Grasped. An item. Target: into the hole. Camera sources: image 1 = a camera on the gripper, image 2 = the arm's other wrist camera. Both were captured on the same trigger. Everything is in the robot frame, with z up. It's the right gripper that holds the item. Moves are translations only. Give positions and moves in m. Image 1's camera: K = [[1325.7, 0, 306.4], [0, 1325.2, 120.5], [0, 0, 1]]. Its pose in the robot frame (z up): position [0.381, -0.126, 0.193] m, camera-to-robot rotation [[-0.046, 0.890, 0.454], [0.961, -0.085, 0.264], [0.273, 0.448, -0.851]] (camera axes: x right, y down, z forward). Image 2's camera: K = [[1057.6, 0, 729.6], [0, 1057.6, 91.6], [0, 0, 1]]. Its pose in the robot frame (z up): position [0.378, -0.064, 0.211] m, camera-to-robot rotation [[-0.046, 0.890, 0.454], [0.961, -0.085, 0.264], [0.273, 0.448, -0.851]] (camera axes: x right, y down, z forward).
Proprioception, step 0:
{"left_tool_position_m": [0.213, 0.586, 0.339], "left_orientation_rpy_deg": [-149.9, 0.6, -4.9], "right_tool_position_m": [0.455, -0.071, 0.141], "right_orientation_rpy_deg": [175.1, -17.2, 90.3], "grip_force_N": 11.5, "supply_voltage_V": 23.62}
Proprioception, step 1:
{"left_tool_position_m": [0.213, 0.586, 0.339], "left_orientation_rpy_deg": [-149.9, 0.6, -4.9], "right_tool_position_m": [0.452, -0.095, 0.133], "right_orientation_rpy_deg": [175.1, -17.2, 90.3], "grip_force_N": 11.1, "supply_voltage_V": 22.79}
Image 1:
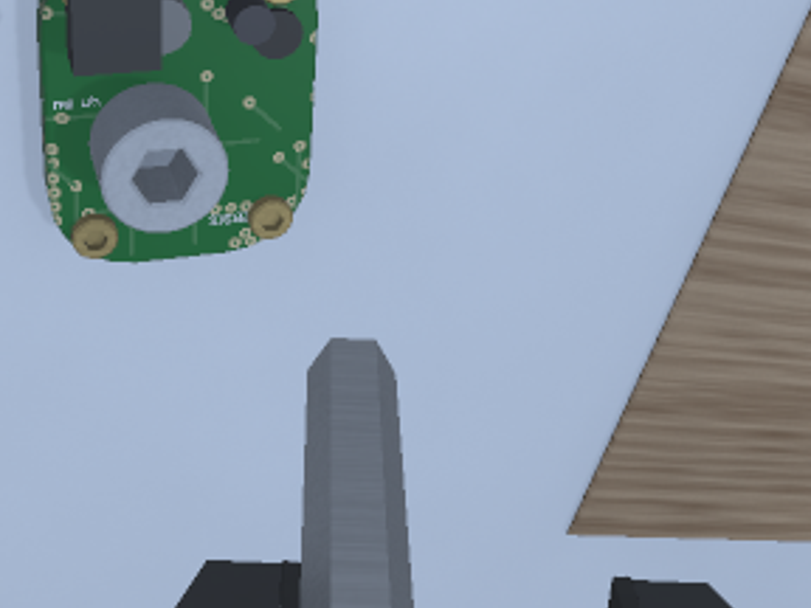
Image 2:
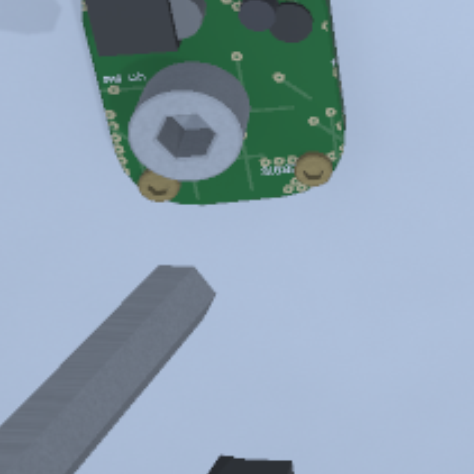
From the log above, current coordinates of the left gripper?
[0.213, 0.586, 0.339]
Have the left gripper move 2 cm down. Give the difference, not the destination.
[0.000, 0.000, -0.020]
